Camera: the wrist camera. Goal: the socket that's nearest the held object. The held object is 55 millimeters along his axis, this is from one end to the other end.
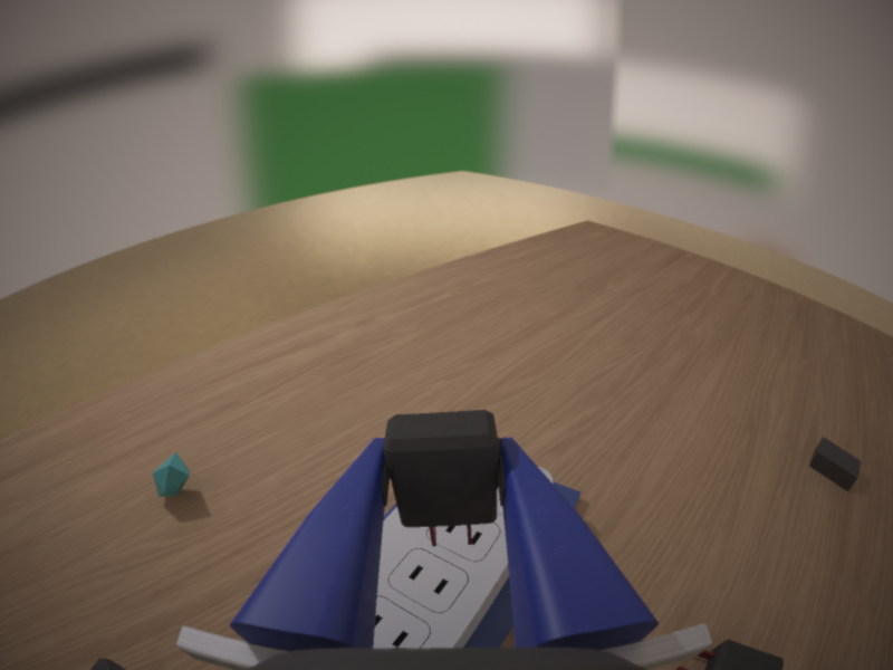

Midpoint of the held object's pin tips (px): [452, 539]
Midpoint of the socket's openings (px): [428, 579]
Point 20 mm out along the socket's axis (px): [426, 557]
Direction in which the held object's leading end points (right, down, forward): [0.07, 0.89, 0.46]
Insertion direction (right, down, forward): [0.00, 0.86, 0.51]
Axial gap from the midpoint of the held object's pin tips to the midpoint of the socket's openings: 3.55 cm
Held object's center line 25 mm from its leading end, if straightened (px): [452, 498]
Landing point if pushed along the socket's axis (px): [451, 580]
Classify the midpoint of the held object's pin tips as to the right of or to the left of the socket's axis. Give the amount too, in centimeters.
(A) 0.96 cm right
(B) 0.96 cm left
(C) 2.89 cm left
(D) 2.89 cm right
A
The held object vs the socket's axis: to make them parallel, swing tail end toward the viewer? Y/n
Yes
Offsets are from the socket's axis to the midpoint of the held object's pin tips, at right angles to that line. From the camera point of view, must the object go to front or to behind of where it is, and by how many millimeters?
To behind, 0.9 mm
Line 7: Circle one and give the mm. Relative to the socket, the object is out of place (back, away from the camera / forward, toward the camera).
Forward, toward the camera, 0.9 mm
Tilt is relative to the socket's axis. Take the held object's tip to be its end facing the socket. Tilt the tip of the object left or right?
Left
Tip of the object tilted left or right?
Right
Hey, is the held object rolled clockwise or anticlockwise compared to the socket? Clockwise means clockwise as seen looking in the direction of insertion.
Anticlockwise
